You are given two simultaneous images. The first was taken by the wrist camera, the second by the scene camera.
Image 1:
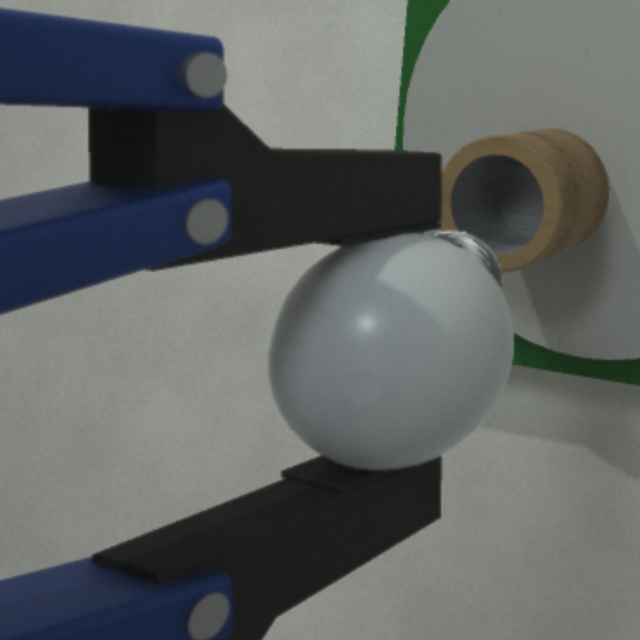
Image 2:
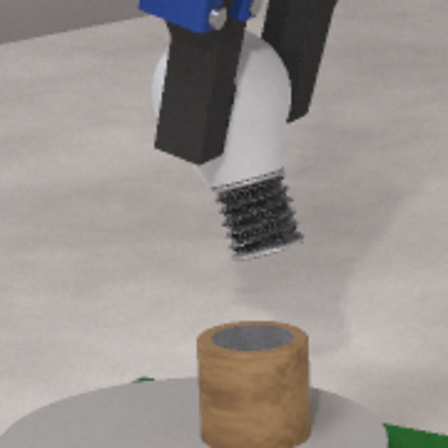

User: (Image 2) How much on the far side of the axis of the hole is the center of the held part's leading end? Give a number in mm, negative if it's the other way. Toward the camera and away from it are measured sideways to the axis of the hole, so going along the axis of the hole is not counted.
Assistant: 9

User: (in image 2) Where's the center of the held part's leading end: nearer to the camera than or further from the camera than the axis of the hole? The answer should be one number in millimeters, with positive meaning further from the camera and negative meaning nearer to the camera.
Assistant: 9

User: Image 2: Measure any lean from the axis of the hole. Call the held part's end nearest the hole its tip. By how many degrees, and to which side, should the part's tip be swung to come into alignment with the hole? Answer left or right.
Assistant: 14 degrees, left

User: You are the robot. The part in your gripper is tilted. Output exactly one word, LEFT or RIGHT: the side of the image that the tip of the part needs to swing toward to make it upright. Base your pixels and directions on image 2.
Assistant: LEFT

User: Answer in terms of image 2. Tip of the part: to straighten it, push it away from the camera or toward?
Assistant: Away

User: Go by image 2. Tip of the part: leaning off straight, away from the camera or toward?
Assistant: Toward

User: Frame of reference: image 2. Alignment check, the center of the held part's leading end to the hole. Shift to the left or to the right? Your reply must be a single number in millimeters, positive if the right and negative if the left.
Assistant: -4

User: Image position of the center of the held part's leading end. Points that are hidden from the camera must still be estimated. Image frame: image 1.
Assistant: (451, 280)

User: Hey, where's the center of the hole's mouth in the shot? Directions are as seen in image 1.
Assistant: (496, 204)

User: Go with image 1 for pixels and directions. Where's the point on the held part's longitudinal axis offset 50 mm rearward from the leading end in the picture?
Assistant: (363, 386)

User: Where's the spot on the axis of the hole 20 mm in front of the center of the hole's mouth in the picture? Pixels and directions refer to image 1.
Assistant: (437, 220)

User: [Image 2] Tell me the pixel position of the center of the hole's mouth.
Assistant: (252, 337)

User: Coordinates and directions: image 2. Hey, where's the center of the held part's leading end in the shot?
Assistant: (269, 251)

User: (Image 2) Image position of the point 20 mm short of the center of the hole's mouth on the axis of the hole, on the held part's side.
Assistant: (249, 250)

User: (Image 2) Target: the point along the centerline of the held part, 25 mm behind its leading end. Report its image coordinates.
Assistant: (236, 141)

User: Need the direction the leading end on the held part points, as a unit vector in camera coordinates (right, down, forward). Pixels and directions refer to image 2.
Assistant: [0.24, 0.95, 0.21]

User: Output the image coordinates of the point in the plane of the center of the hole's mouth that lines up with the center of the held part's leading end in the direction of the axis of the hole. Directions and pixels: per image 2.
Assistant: (271, 323)

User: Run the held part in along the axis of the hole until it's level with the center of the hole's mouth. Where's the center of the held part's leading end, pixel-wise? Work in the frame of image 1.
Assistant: (500, 261)
